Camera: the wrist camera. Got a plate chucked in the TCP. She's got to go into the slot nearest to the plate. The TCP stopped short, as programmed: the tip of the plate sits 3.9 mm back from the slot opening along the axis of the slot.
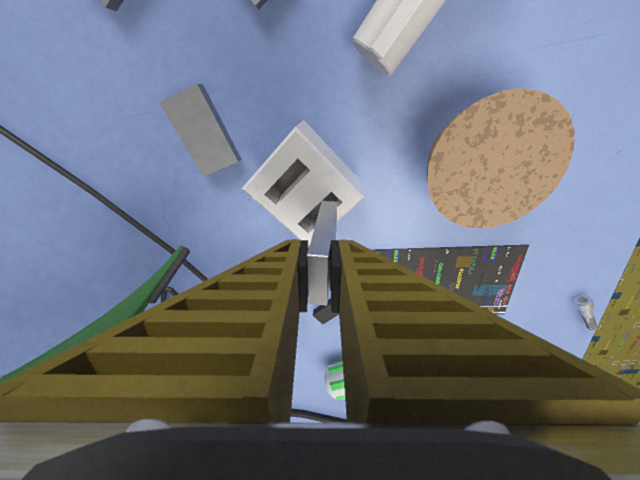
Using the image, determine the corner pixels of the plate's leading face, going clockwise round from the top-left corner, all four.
[321, 200], [337, 201], [335, 243], [321, 242]
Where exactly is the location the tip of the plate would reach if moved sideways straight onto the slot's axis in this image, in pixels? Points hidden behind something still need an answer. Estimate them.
[319, 216]
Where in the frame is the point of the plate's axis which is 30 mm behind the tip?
[320, 266]
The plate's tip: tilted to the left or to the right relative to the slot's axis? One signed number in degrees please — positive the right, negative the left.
5
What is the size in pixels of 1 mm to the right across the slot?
2.2
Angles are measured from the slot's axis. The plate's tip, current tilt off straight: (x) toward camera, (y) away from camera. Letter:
x
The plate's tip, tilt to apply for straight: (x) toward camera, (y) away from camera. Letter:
y
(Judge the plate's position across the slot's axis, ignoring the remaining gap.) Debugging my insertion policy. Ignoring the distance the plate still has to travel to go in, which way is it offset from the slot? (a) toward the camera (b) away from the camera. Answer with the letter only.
b
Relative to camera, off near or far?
Far
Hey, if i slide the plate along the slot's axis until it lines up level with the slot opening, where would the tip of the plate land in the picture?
[329, 219]
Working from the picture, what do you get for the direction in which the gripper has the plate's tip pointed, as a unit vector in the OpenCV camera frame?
[0.13, -0.55, 0.82]
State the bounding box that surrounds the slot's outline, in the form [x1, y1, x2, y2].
[297, 191, 343, 233]
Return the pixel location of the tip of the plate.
[329, 223]
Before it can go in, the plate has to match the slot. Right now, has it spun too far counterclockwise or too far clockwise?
counterclockwise
